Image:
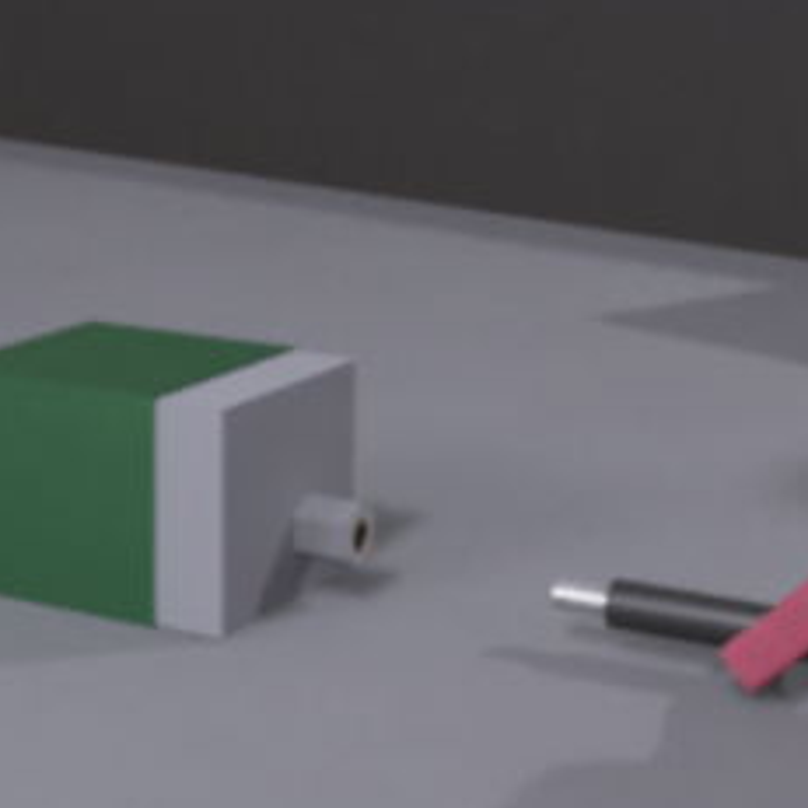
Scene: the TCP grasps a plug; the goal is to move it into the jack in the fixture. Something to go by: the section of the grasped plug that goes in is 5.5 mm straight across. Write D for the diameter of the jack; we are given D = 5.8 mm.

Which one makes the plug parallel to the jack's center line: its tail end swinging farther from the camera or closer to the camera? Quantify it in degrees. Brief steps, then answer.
Tip at (554, 592)
30 mm back along its center line: (719, 622)
If it were straight, that would be at (717, 622)
The difference has a component of 1.6 px farther from the camera
At about 1.82 px/mm, that's 1.6 / 1.82 = 0.9 mm
Its tail end leans asin(0.9 / 30) = 2° that way, so its tip points closer to the camera
Answer: Closer, 2°
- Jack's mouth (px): (359, 535)
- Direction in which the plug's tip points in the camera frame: [-0.86, -0.10, 0.50]

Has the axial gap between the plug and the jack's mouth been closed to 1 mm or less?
No
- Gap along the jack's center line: 38.9 mm
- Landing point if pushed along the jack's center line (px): (359, 557)
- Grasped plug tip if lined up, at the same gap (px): (554, 569)
